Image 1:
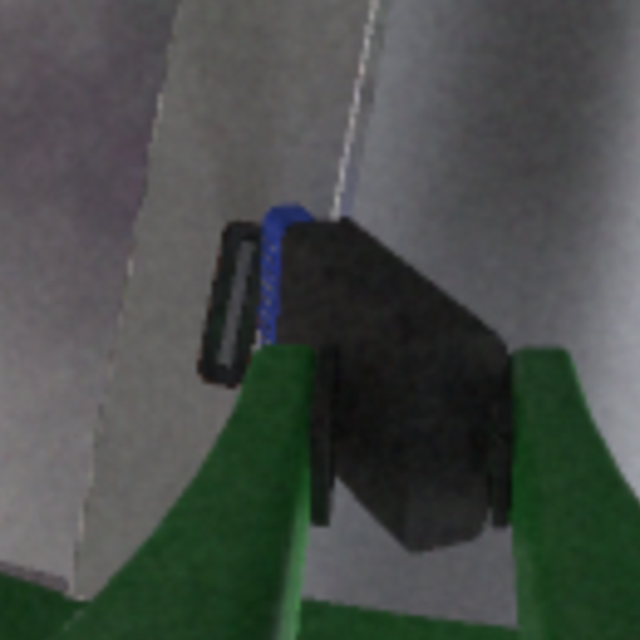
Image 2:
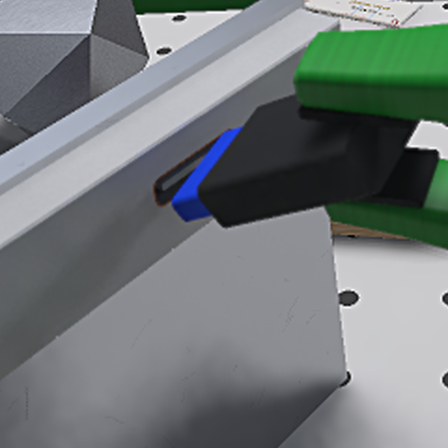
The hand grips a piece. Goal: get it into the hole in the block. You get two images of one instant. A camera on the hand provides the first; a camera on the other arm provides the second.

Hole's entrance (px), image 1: [235, 305]
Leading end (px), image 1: [280, 283]
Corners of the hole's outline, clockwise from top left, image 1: [227, 220], [273, 229], [243, 388], [197, 379]
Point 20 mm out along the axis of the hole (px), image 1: [219, 334]
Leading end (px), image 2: [206, 175]
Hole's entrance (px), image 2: [196, 167]
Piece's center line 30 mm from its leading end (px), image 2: [326, 141]
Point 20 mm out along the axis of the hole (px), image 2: [272, 201]
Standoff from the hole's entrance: 9.8 mm
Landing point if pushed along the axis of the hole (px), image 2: [170, 159]
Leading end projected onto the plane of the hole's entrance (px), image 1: [284, 271]
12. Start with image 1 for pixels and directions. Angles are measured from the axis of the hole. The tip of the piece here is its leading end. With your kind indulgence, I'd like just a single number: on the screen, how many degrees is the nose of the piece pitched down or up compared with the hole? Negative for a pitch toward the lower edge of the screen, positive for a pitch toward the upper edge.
+14.2°
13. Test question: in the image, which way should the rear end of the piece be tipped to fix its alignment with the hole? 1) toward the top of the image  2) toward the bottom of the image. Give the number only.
1
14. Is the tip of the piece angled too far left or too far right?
Too far left
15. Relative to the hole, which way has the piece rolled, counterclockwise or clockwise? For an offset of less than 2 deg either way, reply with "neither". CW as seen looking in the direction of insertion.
Counterclockwise
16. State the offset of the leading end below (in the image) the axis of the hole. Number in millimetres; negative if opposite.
-4.7
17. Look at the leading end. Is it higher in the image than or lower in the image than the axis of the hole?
Higher
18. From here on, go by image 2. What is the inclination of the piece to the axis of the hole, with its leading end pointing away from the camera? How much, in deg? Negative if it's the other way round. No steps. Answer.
+15.7
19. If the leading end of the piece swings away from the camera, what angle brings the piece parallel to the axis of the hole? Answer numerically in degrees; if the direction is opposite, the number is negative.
-15.7
